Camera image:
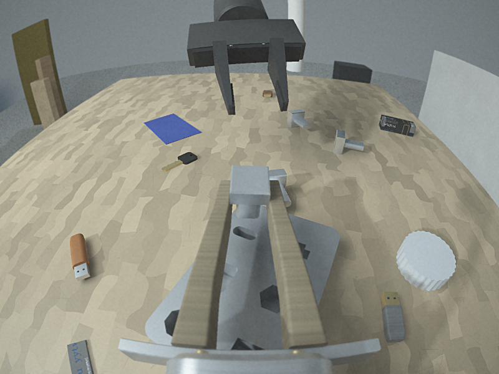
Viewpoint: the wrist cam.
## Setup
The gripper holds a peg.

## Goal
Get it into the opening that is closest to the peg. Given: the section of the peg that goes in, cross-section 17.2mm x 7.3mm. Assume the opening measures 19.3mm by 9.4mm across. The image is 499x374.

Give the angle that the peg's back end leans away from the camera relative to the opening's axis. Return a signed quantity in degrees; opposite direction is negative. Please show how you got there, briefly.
Tip at (247, 214)
30 mm back along its center line: (249, 187)
If it were straight, that would be at (247, 181)
The difference has a component of 5.3 px toward the camera
At about 0.93 px/mm, that's 5.3 / 0.93 = 5.7 mm
Its back end leans asin(5.7 / 30) = 11° that way, so its tip points away from the camera
So: -11
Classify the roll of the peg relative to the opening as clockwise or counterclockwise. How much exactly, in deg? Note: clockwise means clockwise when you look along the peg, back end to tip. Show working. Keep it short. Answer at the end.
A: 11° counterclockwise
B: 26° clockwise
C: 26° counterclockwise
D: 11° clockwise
Across its tip, its midline runs from (236, 213) to (259, 214)
Matched to the opening, that would run from (237, 209) to (258, 218)
So it's rolled about 26° counterclockwise
So: C
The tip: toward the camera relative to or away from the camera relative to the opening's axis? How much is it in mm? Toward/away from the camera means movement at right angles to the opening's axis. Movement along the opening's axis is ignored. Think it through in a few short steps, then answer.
Tip at (247, 214), opening at (244, 233)
Gap along the axis ≈ 13.8 mm
Pushed straight in, it lands at (247, 227)
Its miss has a component of 5.7 px away from the camera
Scale that way ≈ 0.96 px/mm
Offset = 5.7 / 0.96 = 5.9 mm
So: Away, 5.9 mm
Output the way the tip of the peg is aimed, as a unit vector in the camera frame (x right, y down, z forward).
[-0.04, 0.66, 0.75]
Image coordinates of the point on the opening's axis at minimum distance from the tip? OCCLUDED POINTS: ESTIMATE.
(244, 220)
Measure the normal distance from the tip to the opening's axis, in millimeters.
6.2 mm
